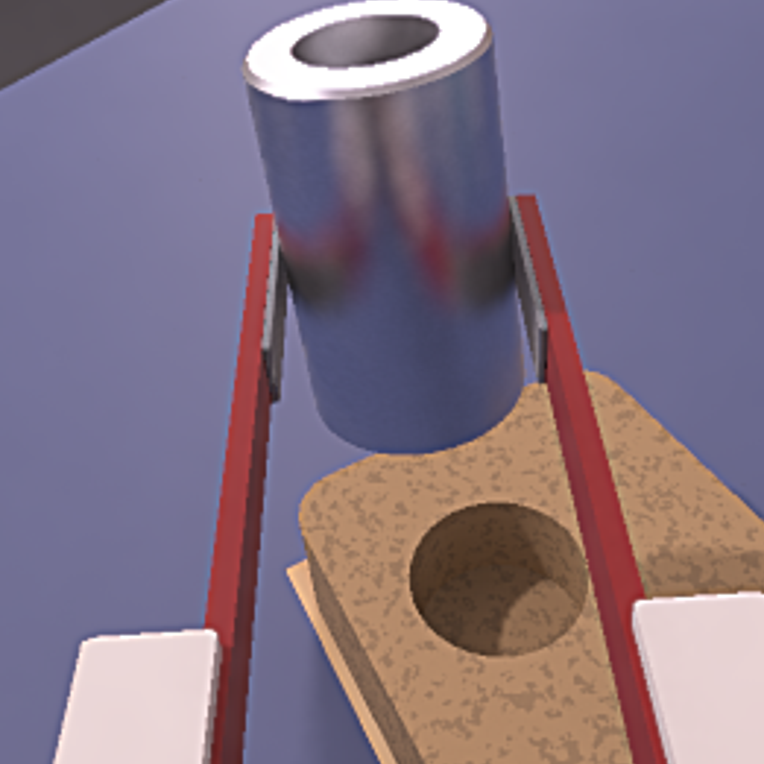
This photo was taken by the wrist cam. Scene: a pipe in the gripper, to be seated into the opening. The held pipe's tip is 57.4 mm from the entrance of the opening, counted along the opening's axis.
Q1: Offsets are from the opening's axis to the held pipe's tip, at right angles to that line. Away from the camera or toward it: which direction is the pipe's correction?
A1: Away from the camera.
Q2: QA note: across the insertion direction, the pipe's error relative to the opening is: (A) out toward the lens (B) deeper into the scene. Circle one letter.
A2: A
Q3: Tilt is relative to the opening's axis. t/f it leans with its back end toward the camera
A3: false
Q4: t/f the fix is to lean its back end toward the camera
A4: true
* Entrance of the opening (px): [497, 573]
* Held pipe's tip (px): [418, 378]
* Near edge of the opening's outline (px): [507, 657]
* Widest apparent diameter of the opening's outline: 180 px
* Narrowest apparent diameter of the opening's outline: 154 px
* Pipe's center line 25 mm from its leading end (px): [399, 254]
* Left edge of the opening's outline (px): [409, 579]
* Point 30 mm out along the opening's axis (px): [491, 468]
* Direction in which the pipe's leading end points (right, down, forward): [0.14, 0.88, 0.45]
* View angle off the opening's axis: 36.9°
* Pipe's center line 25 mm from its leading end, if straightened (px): [405, 259]
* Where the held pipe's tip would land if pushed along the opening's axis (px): [442, 595]
